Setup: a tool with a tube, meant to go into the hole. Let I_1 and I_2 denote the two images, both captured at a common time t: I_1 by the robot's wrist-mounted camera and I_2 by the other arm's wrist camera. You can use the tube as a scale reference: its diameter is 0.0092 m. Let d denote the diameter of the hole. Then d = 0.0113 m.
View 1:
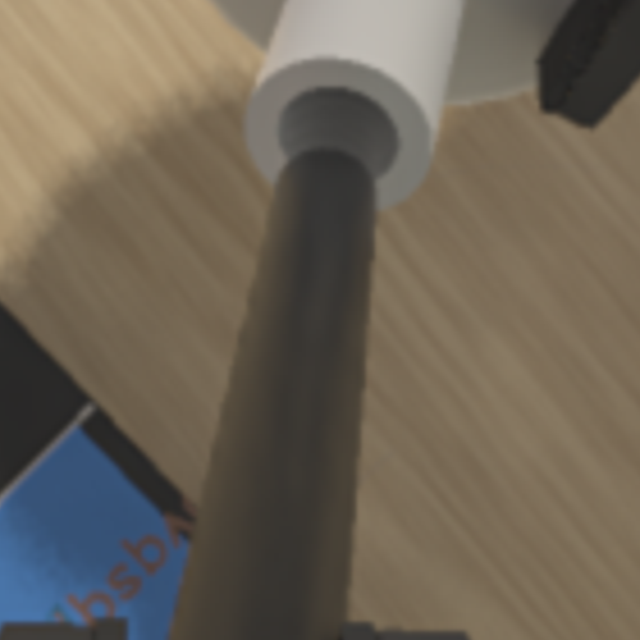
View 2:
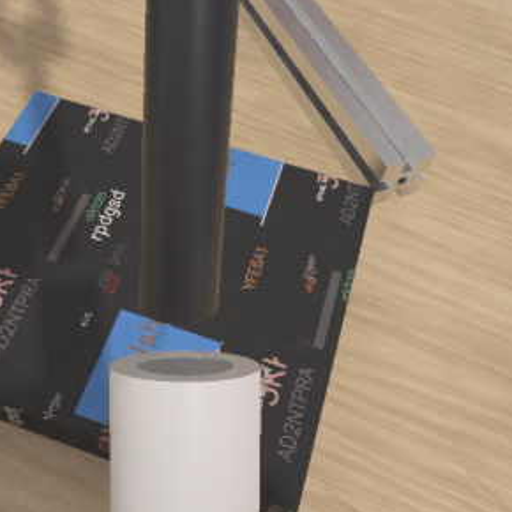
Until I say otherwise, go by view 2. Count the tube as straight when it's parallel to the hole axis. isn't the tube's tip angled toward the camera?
no
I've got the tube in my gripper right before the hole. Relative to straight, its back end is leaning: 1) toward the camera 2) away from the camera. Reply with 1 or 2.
1
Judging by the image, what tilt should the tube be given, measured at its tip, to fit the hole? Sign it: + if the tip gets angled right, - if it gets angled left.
2.4°
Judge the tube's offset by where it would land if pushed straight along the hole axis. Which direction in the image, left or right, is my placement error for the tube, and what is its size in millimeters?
Left, 0.8 mm
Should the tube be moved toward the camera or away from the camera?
toward the camera
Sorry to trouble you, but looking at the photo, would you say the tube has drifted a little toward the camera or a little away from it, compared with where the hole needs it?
away
